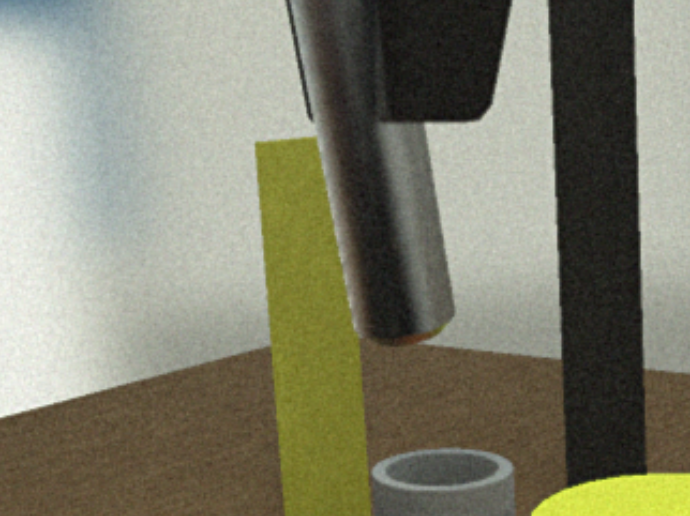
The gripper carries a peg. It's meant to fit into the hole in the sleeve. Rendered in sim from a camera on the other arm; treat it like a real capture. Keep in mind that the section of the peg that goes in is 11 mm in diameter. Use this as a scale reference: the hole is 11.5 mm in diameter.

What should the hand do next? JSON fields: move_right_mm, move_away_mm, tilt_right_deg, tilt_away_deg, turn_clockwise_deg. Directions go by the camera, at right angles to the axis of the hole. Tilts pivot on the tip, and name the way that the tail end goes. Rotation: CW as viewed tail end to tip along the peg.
{"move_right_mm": 2.8, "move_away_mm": -8.4, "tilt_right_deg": 6, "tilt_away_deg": 10, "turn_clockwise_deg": 0}
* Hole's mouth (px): (441, 468)
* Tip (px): (406, 332)
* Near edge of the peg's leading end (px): (407, 345)
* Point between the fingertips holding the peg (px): (392, 125)
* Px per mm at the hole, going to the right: 9.9
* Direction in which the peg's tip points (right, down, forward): [0.20, 0.93, 0.30]
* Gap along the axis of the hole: 13 mm
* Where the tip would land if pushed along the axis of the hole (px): (413, 446)
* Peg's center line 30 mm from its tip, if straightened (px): (389, 47)
